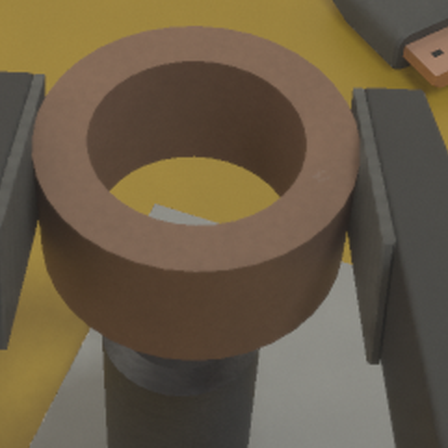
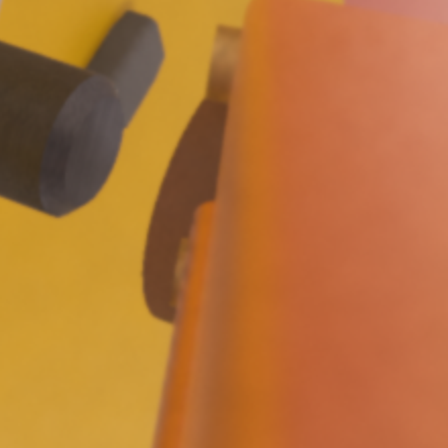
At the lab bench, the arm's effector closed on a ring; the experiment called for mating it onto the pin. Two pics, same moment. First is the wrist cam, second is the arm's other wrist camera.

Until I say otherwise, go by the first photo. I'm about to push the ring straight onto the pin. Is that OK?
Yes. It's lined up and straight, so guide it straight on.
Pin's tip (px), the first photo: [182, 315]
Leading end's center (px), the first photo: [193, 232]
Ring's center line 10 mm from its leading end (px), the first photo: [195, 168]
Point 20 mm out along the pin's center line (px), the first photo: [186, 199]
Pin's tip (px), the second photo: [95, 152]
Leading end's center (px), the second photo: [204, 193]
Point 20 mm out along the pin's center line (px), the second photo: [252, 208]
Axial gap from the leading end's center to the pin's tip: 13.7 mm
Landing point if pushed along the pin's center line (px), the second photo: [98, 155]
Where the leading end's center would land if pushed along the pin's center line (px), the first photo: [190, 309]
